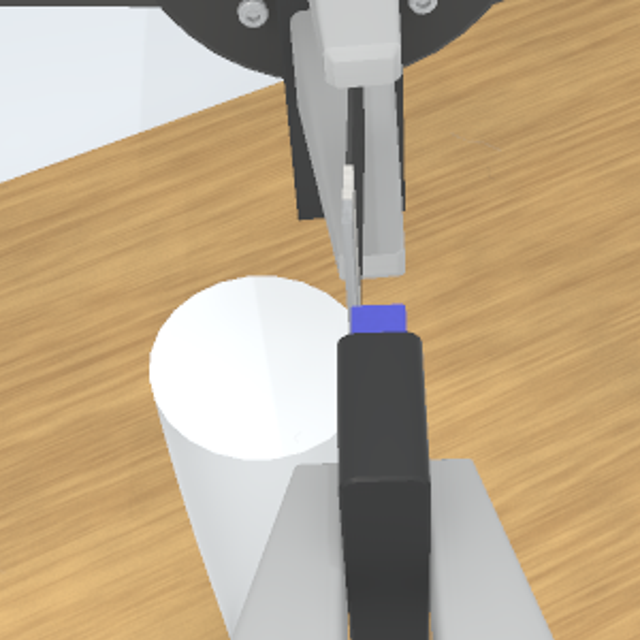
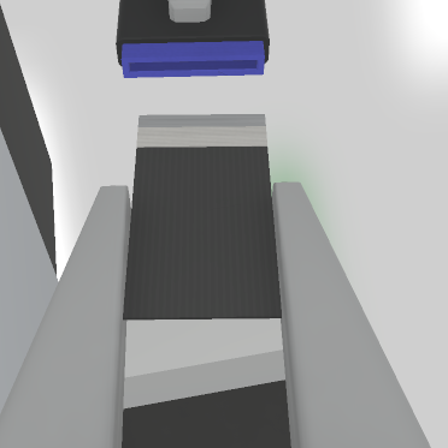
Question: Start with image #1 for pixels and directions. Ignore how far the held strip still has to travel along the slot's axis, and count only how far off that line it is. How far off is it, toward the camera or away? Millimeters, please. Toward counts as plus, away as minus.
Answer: +1.6 mm

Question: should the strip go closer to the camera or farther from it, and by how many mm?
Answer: farther from the camera, 1.6 mm

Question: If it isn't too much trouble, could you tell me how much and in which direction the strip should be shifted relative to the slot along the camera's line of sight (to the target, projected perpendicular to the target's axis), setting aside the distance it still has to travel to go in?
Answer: 1.6 mm away from the camera

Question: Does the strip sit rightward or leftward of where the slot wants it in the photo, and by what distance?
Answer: Leftward, 3.1 mm

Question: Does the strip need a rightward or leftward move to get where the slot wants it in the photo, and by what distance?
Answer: Rightward, 3.1 mm

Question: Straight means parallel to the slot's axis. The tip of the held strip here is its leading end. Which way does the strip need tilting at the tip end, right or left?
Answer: Right

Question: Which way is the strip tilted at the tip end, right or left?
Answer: Left
